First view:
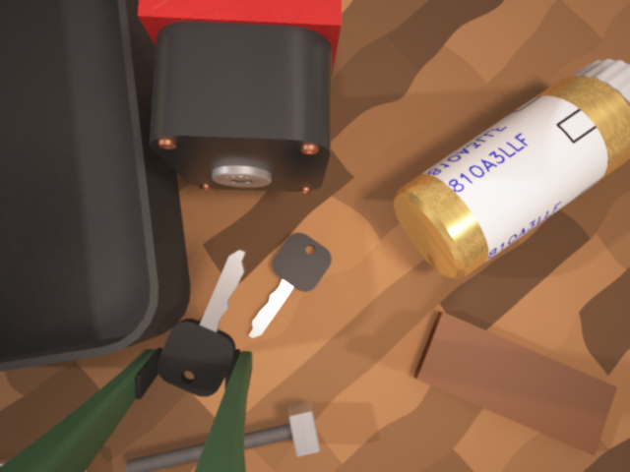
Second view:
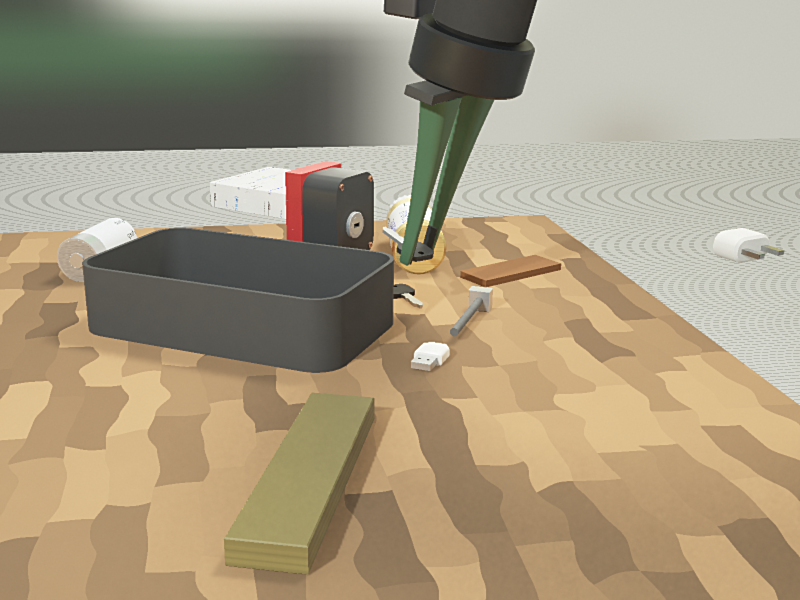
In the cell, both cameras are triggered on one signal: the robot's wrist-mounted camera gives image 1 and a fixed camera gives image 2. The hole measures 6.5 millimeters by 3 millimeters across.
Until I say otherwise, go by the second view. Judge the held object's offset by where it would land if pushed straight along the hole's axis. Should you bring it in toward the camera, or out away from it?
In toward the camera
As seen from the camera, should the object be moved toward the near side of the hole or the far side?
near
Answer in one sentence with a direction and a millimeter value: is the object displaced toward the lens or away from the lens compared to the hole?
It is displaced 1.0 mm away from the lens.
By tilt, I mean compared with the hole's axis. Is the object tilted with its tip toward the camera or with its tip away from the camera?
It's tilted 18° with its tip away from the camera.
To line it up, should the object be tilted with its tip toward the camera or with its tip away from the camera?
Tilt it 18° with its tip toward the camera.
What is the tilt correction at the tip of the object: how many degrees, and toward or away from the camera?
18° toward the camera
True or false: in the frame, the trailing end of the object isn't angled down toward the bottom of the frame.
False
